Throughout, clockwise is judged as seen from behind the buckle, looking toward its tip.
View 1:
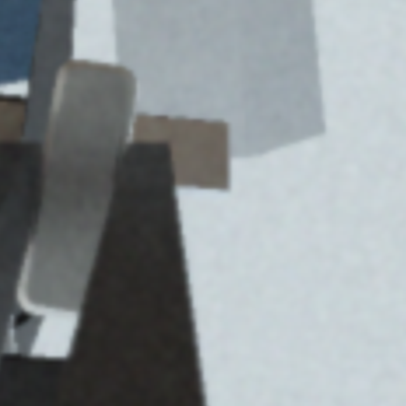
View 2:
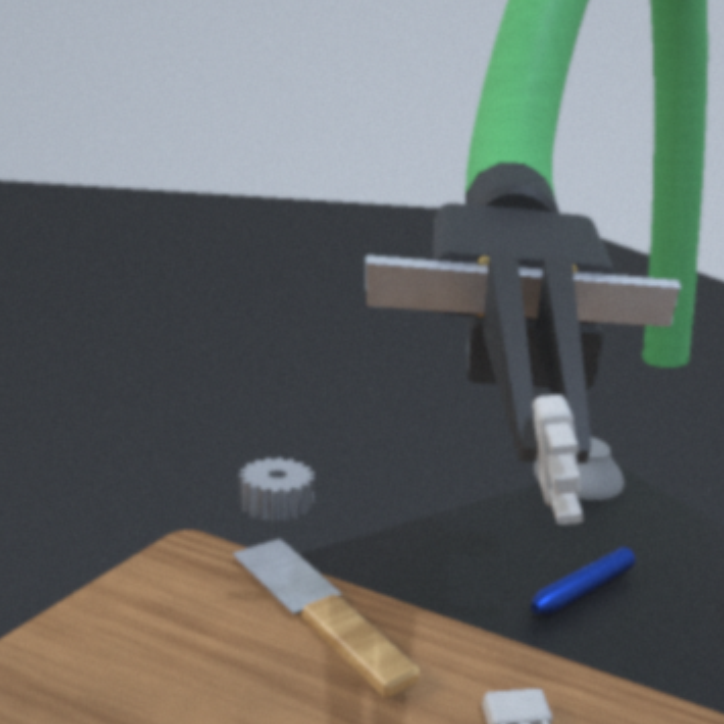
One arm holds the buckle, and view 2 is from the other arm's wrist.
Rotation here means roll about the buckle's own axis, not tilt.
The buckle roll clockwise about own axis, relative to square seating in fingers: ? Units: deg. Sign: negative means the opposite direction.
9
